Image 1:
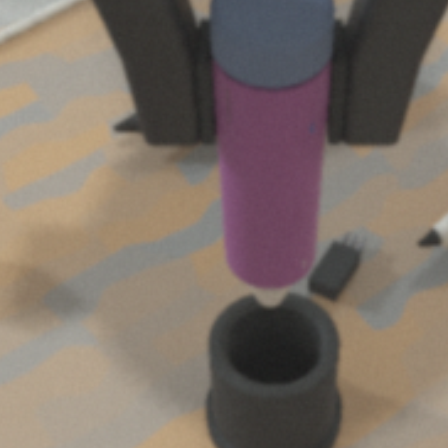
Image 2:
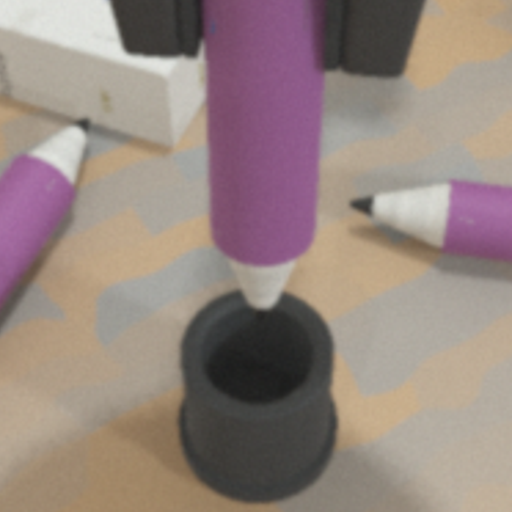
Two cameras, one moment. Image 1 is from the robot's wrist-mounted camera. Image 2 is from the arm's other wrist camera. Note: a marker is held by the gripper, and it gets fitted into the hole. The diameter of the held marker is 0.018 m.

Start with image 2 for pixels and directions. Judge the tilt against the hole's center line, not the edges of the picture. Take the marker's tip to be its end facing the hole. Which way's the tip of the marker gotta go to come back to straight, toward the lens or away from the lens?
Away
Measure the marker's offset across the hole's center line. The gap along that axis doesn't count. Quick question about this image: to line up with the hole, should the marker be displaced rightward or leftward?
It should be displaced leftward.
